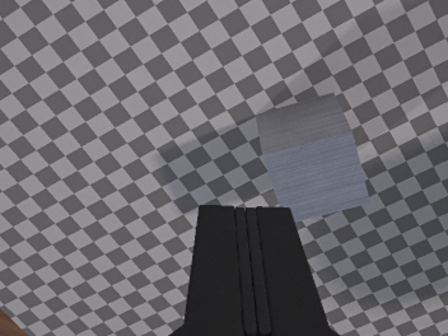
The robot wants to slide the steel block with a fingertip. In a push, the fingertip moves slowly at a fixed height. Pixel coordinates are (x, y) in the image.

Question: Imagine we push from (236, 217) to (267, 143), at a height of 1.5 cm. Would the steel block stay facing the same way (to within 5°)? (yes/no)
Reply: no
